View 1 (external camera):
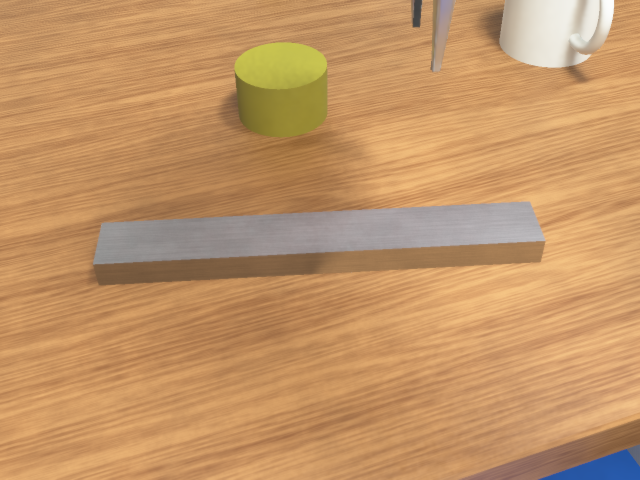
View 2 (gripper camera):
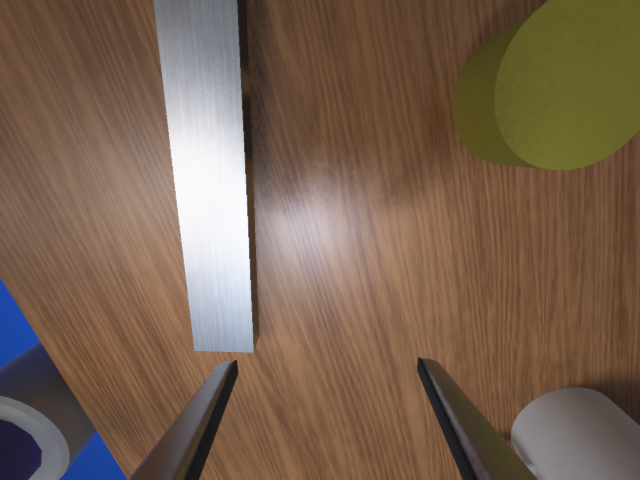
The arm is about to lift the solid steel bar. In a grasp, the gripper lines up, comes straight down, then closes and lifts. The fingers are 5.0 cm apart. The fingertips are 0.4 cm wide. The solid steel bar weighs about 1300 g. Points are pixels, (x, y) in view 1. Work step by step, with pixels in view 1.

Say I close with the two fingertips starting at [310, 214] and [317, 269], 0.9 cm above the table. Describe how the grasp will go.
Way in: clear.
The fingers overlap it by 0.8 cm from their tips.
Width at the pads: 3.6 cm
Once gripped, the pads press on it head-on.
Weight: about 1300 g
Center of mass: [319, 242], 0.4 cm horizontally from the middle of where it's gripped
The pads can hold that.
Answer: It's held firmly, and lifts cleanly.
